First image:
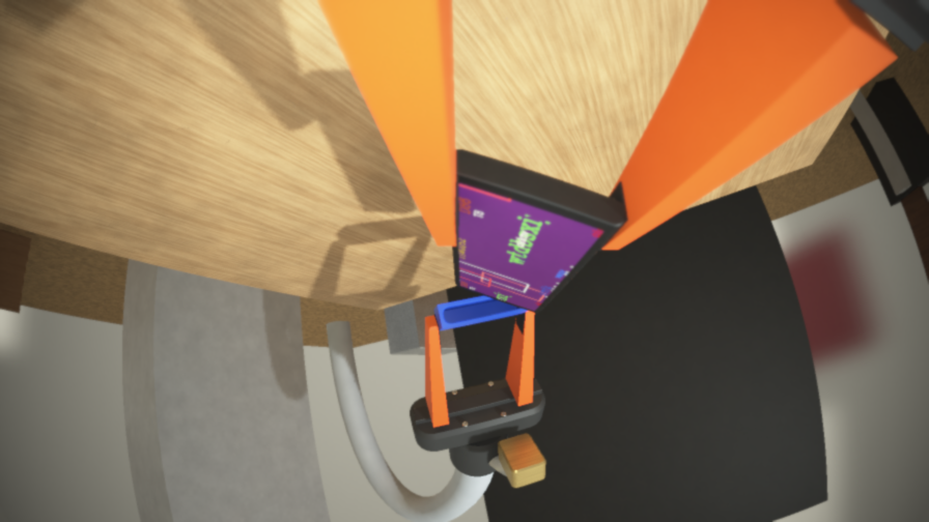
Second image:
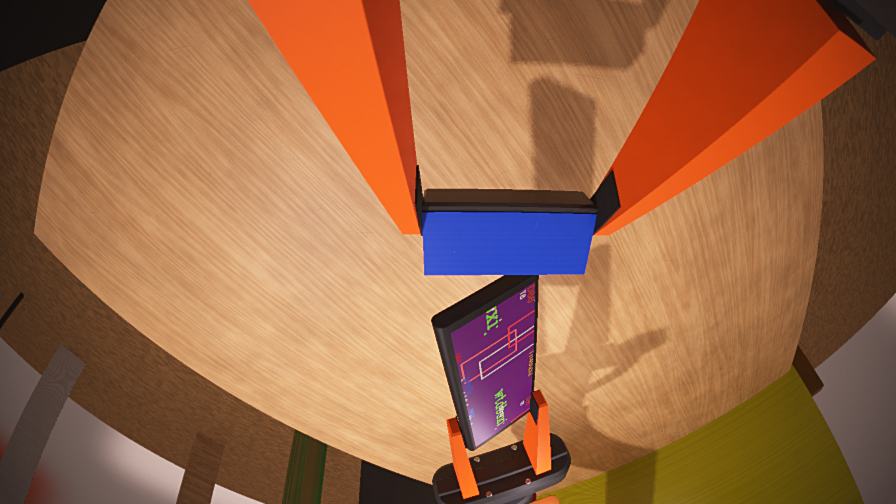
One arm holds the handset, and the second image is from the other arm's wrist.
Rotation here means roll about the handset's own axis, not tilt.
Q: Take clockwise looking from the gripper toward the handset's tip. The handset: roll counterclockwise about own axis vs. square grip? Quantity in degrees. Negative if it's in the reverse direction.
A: -19

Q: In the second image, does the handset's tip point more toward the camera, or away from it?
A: toward

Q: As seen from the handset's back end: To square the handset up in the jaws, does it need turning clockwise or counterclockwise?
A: counterclockwise

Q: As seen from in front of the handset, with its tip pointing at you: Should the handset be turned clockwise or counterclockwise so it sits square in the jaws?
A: clockwise

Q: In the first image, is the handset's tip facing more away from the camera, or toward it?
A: away
